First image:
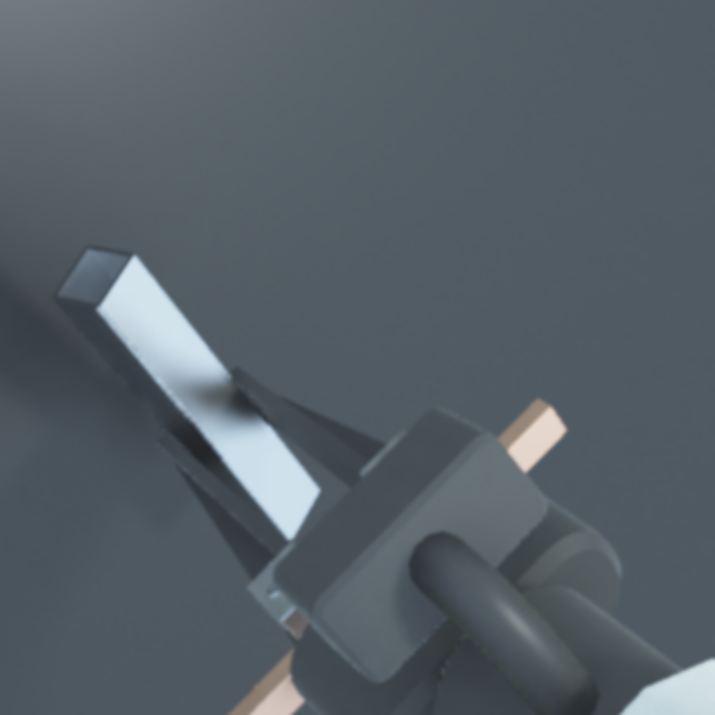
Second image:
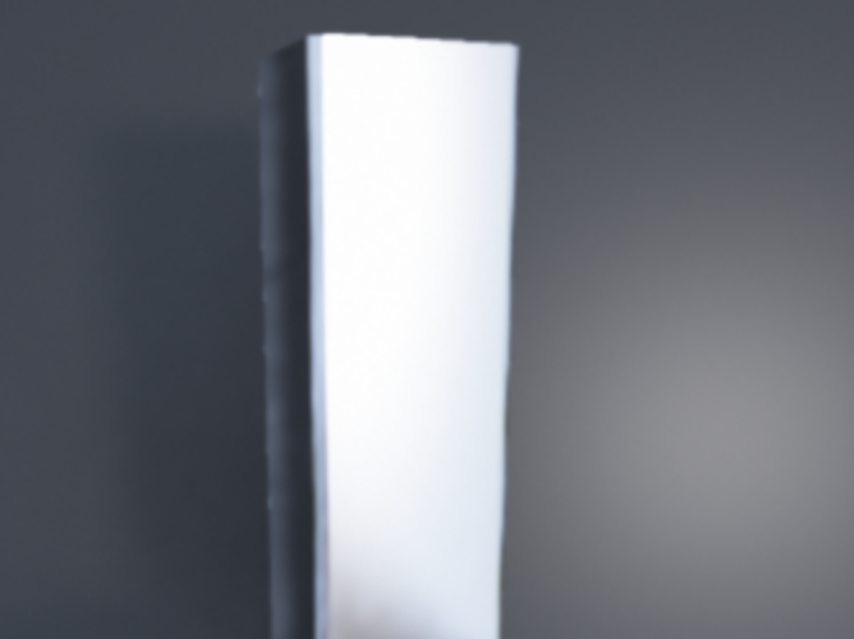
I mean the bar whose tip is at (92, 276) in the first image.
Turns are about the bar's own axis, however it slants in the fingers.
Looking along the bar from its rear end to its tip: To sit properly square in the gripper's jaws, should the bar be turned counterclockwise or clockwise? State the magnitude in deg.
19 degrees counterclockwise
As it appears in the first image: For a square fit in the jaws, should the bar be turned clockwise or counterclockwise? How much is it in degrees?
19 degrees clockwise
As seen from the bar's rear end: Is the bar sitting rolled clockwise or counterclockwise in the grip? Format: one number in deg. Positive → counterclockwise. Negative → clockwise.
-19
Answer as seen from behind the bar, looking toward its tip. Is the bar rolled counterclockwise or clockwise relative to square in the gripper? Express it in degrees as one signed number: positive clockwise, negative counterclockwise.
19
